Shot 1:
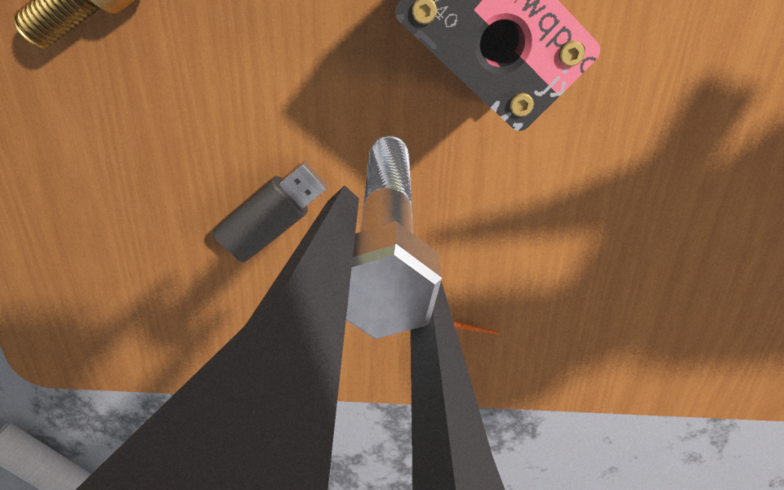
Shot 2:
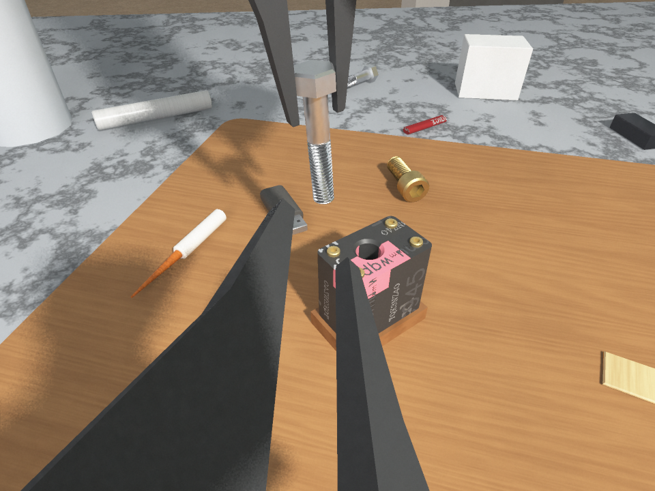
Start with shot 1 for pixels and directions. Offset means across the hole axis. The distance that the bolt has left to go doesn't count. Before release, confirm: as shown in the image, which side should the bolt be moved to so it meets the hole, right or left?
Right
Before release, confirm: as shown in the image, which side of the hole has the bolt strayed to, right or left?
Left
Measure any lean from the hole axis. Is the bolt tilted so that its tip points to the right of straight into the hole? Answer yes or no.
no
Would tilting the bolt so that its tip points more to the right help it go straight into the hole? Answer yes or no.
yes
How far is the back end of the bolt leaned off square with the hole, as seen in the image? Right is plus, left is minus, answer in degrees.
3°
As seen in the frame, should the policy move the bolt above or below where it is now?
Above
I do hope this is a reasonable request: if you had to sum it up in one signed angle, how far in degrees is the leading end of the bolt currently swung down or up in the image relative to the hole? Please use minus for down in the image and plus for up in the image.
+3°
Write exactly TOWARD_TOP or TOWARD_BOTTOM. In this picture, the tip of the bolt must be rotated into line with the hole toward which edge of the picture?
TOWARD_BOTTOM
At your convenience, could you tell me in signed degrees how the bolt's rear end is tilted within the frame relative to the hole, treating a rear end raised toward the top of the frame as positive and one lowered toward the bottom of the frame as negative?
-3°
